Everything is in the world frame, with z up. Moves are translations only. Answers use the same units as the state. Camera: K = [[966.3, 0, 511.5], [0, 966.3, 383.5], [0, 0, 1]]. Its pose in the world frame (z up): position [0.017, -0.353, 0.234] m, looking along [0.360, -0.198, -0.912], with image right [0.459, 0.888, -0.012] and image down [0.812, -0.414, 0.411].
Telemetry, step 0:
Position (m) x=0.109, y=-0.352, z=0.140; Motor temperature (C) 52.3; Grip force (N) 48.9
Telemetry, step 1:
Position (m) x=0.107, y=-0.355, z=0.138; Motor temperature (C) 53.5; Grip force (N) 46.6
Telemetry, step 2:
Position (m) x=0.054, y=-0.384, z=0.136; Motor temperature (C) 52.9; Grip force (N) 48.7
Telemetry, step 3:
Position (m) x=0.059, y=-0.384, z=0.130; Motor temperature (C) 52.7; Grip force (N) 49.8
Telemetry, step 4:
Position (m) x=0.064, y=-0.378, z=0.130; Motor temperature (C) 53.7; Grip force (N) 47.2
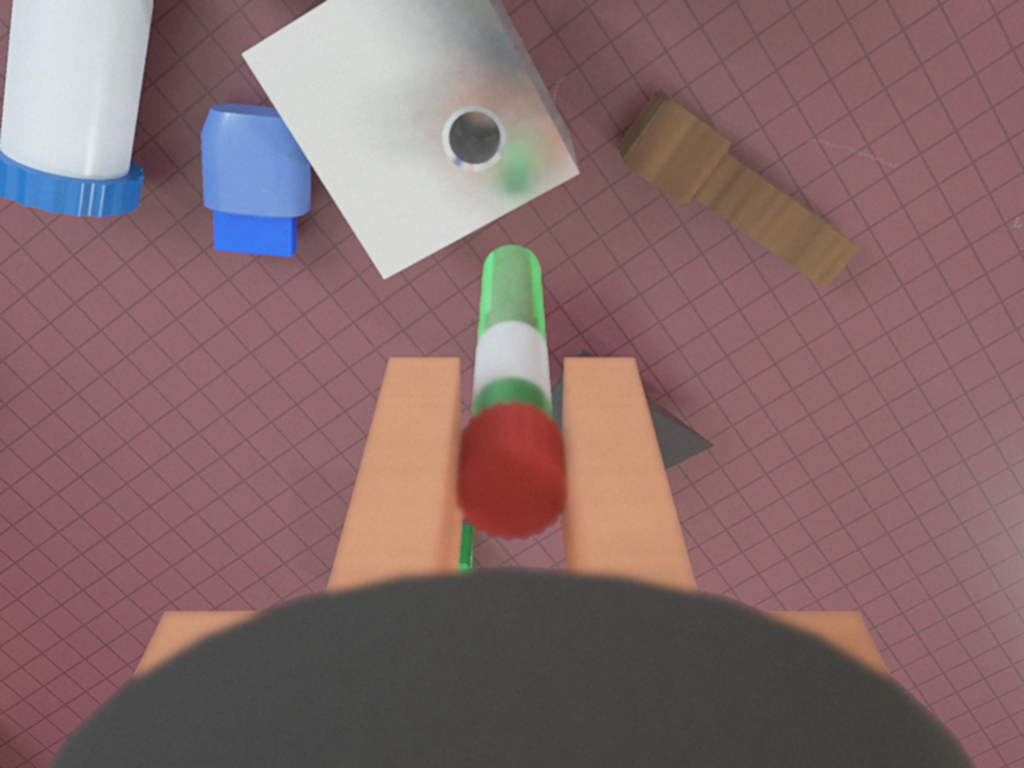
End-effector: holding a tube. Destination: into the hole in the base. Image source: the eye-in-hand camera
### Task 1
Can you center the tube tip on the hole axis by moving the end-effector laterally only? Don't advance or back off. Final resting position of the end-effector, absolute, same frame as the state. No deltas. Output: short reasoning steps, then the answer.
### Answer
Now at x=0.064, y=-0.378, z=0.130
Move by x=-0.018, y=0.001, z=0.000
x: 0.064 - 0.018 = 0.046
y: -0.378 + 0.001 = -0.377
z: 0.130 + 0.000 = 0.130
Answer: x=0.046, y=-0.377, z=0.130
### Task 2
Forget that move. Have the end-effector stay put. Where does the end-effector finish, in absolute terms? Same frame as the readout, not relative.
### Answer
x=0.064, y=-0.378, z=0.130
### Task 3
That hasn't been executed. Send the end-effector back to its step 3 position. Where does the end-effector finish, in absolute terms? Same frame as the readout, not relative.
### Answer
x=0.059, y=-0.384, z=0.130
